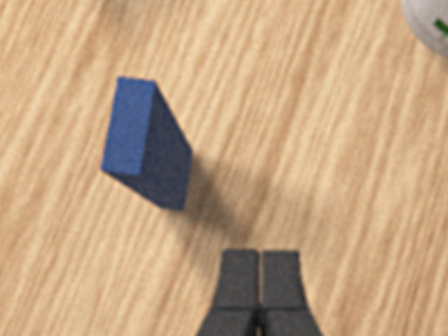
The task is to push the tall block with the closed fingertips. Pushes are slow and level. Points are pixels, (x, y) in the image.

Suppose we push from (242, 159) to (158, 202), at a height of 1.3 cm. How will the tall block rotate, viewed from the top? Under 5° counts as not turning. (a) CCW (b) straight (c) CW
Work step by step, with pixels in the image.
In the image, it goes mostly left.
The center of mass is at (157, 158). Projected to the push's height, it's at (173, 175).
The push's line passes below the center of mass.
Pushing left, below the center of mass, turns it clockwise.
Answer: c
